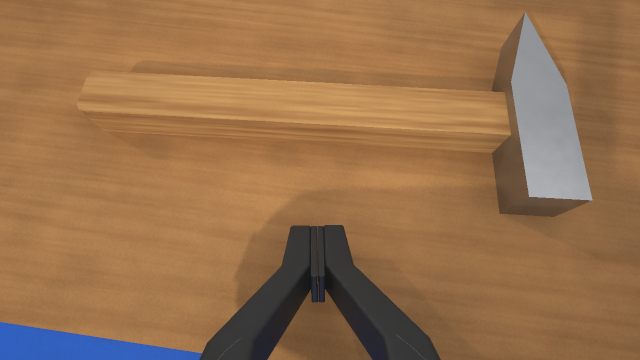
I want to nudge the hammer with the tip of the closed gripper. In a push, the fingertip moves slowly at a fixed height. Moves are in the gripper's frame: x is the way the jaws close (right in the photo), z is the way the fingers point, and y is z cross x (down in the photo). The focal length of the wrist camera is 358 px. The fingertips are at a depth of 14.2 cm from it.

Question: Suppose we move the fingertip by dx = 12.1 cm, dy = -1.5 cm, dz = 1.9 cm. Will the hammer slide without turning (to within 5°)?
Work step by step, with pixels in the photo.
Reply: The push goes from [317, 238] to [600, 177].
In the photo, it goes mostly right.
The center of mass is at [500, 125]. Projected to the push's height, it's at [496, 129].
The push's line passes below the center of mass.
Pushing right, below the center of mass, turns it counterclockwise.
Answer: No

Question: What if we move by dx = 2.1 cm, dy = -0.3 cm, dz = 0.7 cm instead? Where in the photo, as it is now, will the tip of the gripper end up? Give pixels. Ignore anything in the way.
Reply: [367, 220]

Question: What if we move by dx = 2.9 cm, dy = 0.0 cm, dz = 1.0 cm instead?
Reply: [384, 221]

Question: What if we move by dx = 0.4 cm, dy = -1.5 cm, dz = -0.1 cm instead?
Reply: [326, 208]

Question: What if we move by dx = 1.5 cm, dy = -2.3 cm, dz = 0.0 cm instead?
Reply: [356, 189]
